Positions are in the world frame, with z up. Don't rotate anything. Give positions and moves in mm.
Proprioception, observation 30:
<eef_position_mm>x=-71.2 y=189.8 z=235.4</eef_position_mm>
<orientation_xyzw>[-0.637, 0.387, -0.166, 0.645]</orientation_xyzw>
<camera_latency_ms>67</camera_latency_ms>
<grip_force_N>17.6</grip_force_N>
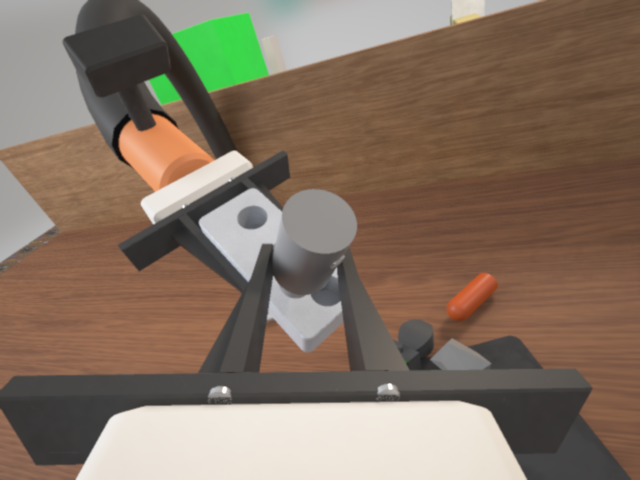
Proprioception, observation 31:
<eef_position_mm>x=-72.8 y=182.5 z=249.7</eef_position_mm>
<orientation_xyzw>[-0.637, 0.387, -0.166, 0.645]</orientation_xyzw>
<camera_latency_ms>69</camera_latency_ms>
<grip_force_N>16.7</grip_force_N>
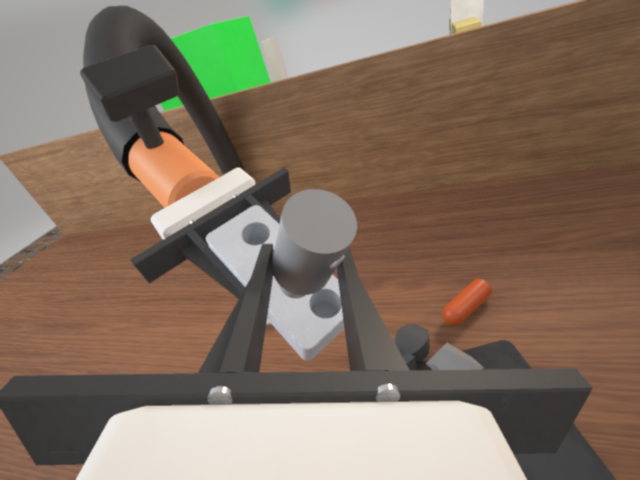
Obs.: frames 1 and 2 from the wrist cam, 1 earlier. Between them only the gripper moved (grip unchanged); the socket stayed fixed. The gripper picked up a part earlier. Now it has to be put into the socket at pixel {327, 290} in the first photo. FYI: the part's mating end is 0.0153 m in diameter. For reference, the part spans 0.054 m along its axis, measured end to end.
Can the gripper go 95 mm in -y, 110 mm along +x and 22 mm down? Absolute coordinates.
x=37.2 y=87.5 z=227.7
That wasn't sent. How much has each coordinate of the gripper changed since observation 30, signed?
x=-1.6 y=-7.3 z=14.3
